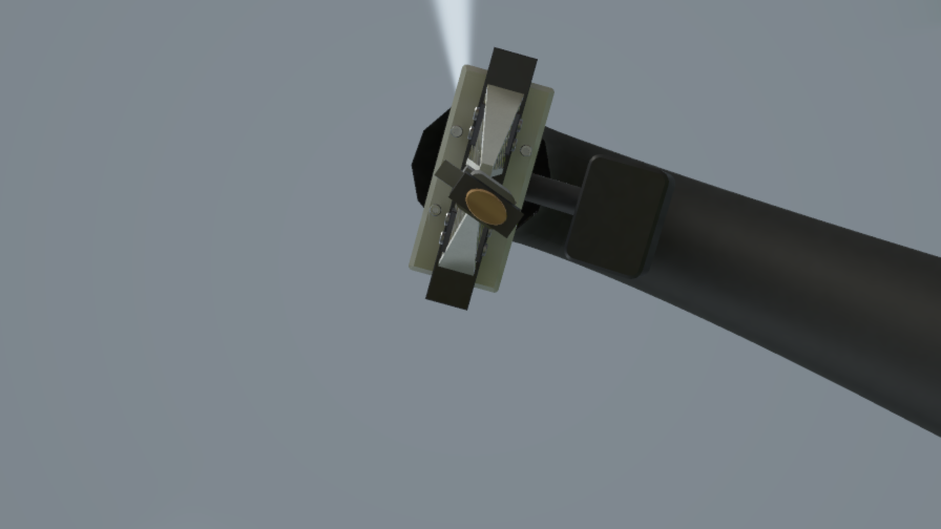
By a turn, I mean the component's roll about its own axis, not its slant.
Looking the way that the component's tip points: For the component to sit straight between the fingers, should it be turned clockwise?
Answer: yes
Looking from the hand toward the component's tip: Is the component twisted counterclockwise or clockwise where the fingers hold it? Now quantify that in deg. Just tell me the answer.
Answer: 20° counterclockwise
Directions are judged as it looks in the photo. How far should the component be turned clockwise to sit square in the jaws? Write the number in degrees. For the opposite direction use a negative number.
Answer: -20
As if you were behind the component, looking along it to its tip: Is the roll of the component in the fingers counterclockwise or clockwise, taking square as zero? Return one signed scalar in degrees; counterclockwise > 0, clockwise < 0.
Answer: 20
